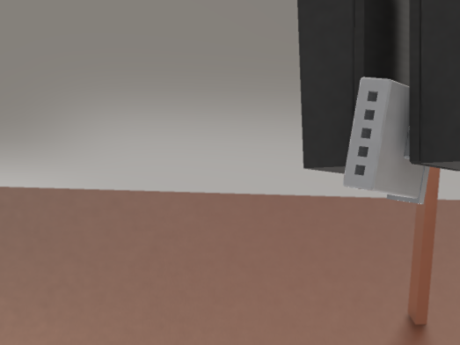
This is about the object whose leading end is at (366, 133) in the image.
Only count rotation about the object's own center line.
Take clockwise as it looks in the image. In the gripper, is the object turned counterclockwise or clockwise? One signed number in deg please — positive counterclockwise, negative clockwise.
-9

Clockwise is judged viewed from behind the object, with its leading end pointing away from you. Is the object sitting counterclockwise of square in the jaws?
yes

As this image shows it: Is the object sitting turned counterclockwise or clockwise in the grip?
clockwise

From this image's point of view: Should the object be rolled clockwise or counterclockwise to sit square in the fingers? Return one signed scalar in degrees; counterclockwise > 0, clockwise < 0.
9
